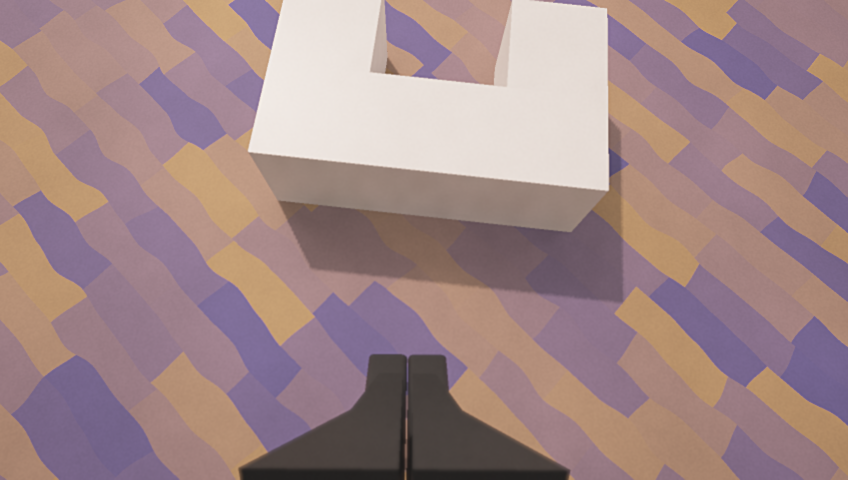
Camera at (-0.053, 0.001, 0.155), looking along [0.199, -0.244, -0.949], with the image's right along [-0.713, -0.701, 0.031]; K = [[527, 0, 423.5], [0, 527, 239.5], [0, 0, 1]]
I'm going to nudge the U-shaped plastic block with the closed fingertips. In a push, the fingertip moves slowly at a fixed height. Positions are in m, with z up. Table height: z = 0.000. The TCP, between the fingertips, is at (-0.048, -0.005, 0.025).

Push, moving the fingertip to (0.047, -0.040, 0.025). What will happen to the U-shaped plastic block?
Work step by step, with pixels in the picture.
The push goes from (407, 378) to (263, 54).
In the picture, it goes mostly up.
The center of mass is at (434, 119). Projected to the push's height, it's at (436, 101).
The push's line passes left of the center of mass.
Pushing up, left of the center of mass, turns it clockwise.
Answer: It slides, and turns clockwise by about 30° (seen from above).
